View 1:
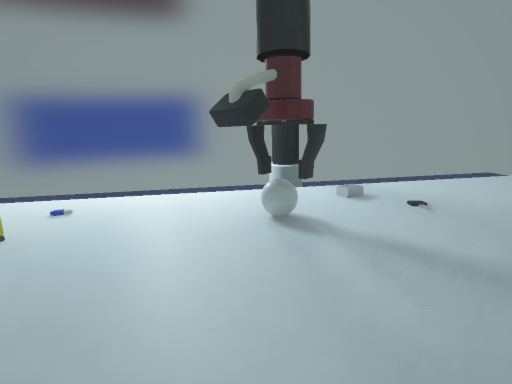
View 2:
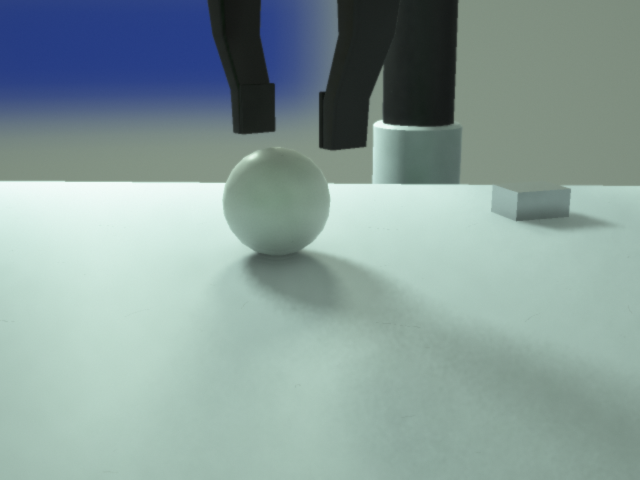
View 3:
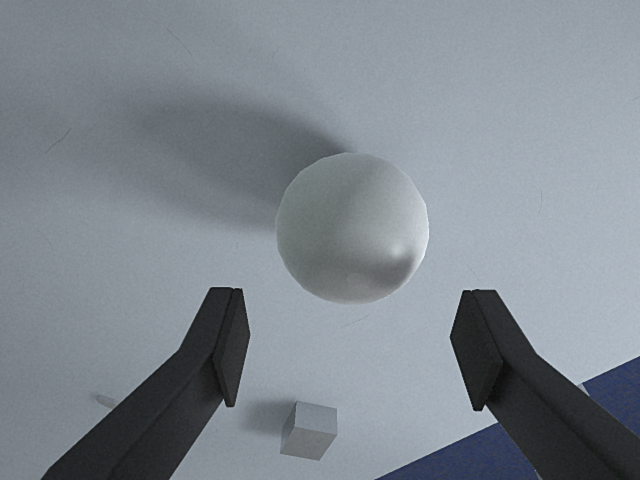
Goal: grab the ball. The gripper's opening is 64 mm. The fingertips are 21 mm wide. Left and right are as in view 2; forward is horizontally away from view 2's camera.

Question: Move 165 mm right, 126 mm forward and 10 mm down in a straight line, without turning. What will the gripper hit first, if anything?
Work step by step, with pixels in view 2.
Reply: Path of the gripper's tip: (295, 139) to (554, 130)
Height above the table: 57 mm to 47 mm
Nothing is in the way.
Answer: Nothing
